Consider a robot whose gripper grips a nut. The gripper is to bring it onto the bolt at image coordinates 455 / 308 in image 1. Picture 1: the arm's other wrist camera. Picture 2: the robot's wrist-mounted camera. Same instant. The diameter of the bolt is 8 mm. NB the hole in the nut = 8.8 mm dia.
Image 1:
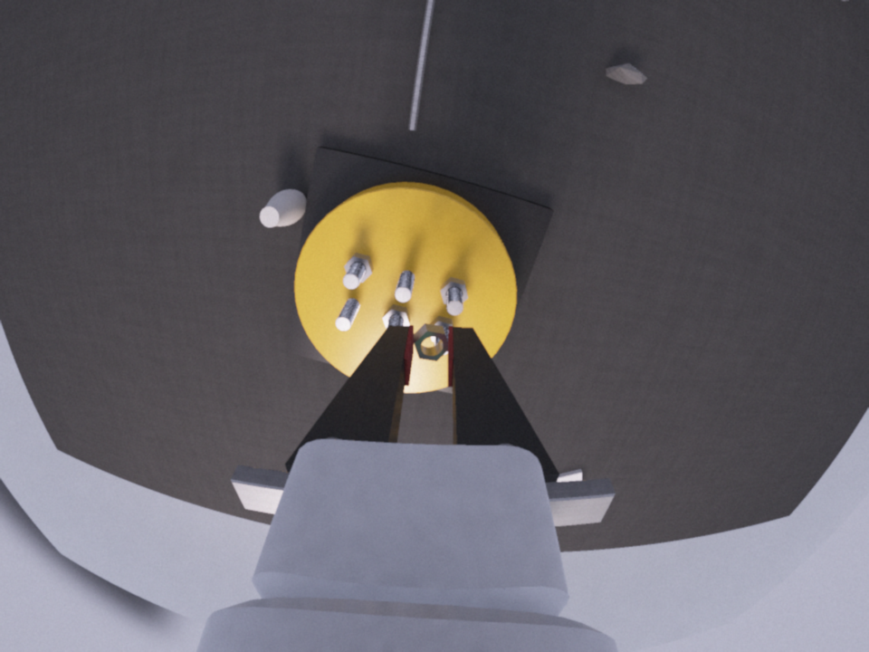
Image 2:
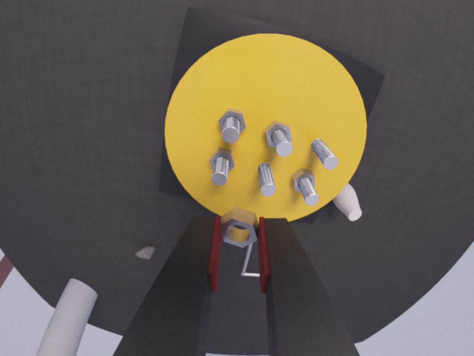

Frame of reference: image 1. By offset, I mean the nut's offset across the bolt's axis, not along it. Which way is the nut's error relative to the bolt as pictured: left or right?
Left

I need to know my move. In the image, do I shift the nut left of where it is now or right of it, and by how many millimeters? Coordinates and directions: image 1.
Right of it, 11.0 mm

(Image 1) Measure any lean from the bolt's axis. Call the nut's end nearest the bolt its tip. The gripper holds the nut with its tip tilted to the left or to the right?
The tip is tilted to the left.

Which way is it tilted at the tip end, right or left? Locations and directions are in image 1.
left

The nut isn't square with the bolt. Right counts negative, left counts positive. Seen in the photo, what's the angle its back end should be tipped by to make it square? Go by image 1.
10°
